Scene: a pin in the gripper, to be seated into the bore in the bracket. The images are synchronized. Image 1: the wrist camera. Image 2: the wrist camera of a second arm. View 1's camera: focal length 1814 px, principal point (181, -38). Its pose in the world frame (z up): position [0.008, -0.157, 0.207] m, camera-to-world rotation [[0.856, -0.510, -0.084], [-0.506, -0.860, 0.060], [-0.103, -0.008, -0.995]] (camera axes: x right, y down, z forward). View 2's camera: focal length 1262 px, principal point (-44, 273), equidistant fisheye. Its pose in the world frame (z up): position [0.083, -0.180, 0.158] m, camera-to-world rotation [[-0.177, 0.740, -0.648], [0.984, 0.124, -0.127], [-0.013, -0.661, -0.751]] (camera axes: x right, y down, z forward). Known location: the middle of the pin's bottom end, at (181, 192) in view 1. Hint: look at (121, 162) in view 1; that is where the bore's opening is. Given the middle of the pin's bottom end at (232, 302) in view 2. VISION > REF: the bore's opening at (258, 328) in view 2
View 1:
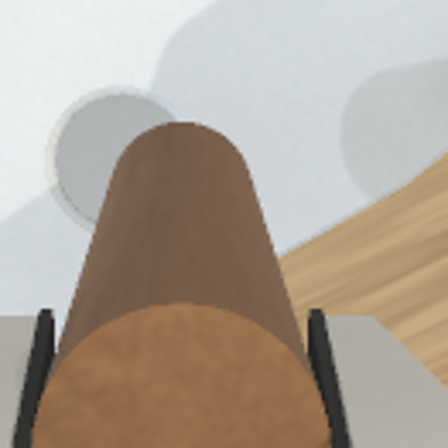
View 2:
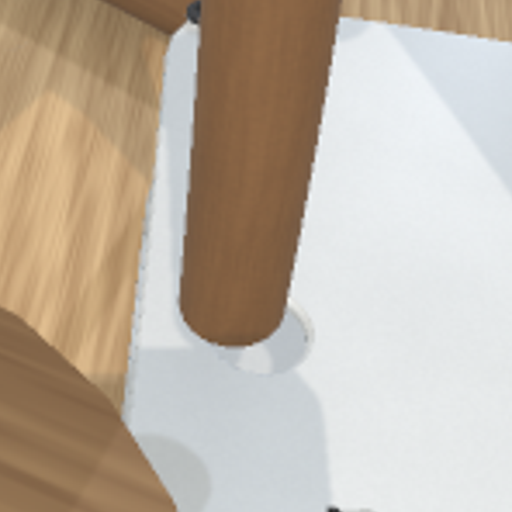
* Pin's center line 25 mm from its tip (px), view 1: (181, 235)
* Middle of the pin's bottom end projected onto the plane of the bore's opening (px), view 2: (219, 355)
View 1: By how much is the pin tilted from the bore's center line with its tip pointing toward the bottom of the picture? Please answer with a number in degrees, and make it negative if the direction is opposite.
-1
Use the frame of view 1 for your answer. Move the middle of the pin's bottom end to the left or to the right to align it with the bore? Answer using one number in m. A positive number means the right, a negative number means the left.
-0.007
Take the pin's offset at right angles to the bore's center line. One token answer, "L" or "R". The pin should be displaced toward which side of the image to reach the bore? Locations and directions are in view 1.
L
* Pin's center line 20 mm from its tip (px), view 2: (247, 192)
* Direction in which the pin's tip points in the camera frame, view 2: [0.09, 0.60, 0.79]
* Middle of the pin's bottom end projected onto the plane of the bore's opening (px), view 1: (192, 180)
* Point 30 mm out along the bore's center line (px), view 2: (302, 157)
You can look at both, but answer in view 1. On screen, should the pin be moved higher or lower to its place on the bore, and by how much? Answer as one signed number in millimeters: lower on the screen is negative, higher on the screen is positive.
+2 mm
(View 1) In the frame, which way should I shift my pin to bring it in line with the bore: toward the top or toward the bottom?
top
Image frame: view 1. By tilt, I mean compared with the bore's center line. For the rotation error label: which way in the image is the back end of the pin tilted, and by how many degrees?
Right, 6°
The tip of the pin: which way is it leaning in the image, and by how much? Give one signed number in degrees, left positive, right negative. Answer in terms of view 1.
6°
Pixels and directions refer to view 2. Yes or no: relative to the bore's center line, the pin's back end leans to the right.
No
